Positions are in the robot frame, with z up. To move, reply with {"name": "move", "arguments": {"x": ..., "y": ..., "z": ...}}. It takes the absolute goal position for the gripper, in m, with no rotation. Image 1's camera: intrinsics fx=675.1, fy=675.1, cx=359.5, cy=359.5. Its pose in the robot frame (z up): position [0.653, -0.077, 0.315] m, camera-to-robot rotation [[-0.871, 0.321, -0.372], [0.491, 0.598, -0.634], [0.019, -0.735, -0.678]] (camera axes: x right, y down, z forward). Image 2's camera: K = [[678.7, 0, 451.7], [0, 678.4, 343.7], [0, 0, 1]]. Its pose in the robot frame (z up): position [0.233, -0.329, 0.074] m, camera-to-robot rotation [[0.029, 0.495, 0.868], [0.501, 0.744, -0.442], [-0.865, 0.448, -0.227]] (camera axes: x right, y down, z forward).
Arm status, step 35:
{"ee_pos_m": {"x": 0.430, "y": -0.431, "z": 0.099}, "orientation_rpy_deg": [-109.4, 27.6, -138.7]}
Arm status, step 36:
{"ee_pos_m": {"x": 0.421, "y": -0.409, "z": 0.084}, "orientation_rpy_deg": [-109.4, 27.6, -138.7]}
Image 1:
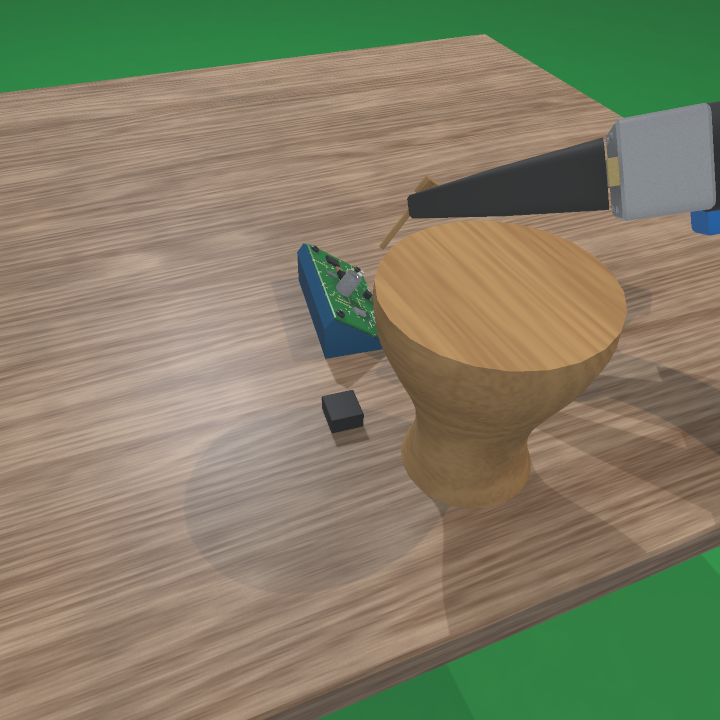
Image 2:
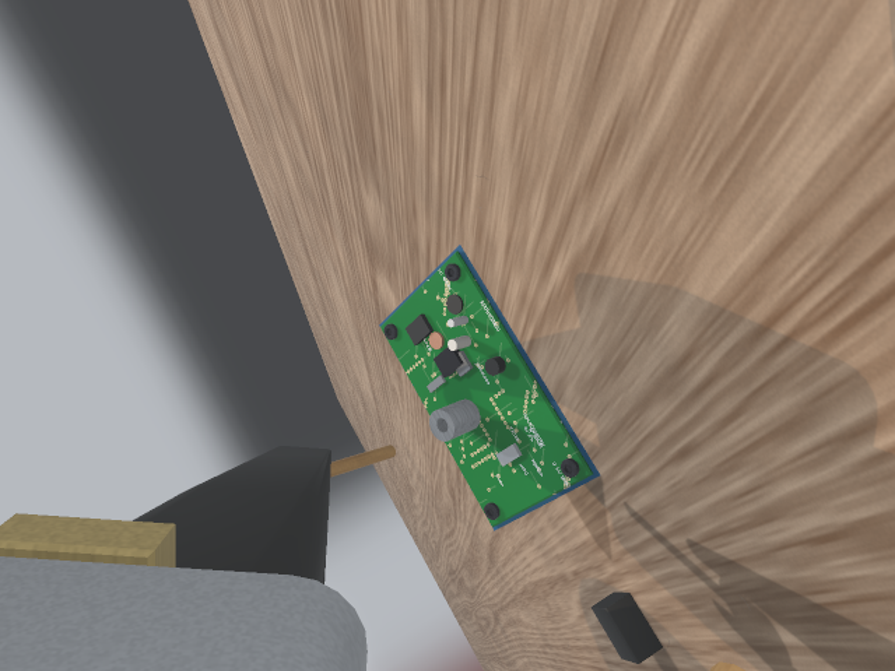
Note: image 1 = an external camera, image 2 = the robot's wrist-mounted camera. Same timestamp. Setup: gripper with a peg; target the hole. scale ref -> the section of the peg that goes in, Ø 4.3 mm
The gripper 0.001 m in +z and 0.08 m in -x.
{"name": "move", "arguments": {"x": 0.341, "y": -0.409, "z": 0.085}}
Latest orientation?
[-109.4, 27.6, -138.7]
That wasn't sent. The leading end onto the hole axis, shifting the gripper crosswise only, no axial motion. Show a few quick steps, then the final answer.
Now at {"x": 0.421, "y": -0.409, "z": 0.084}
Move by {"x": 0.001, "y": -0.002, "z": 0.001}
x: 0.421 + 0.001 = 0.422
y: -0.409 - 0.002 = -0.411
z: 0.084 + 0.001 = 0.085
So: {"name": "move", "arguments": {"x": 0.422, "y": -0.411, "z": 0.085}}
